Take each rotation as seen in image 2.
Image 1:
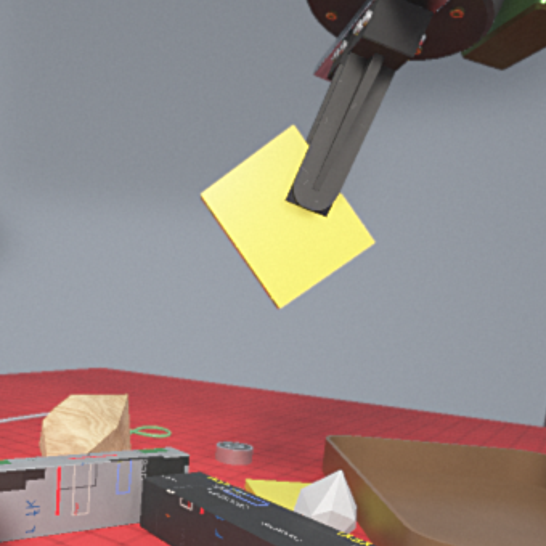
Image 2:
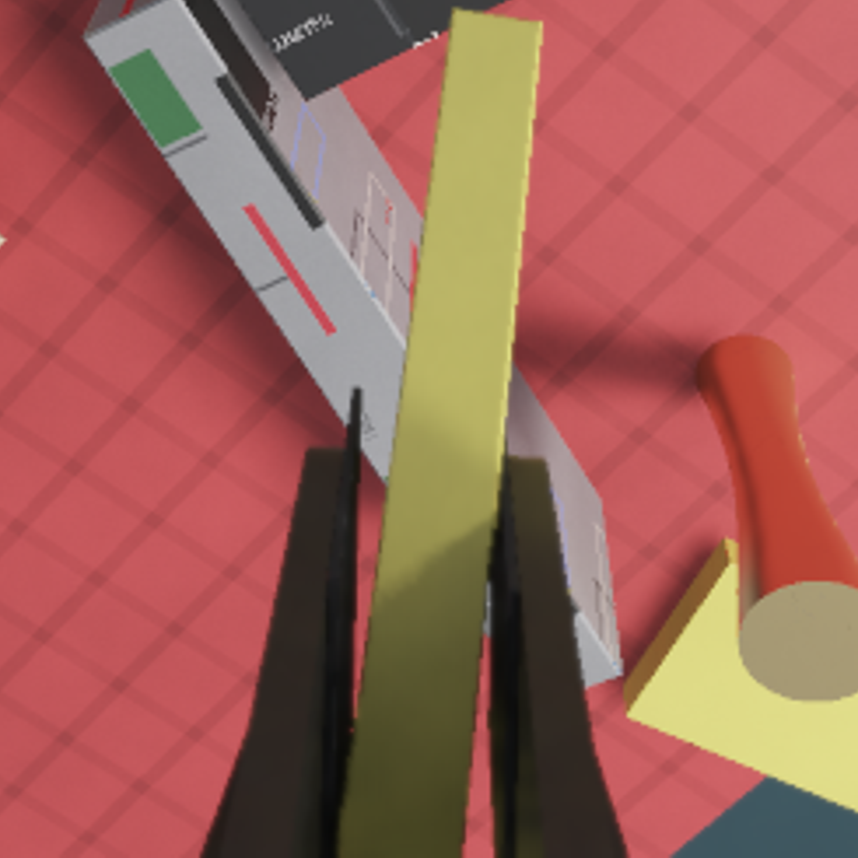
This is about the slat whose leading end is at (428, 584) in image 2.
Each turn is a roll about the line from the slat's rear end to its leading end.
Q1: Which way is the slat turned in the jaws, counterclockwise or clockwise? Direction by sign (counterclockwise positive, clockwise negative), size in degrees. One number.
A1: -7
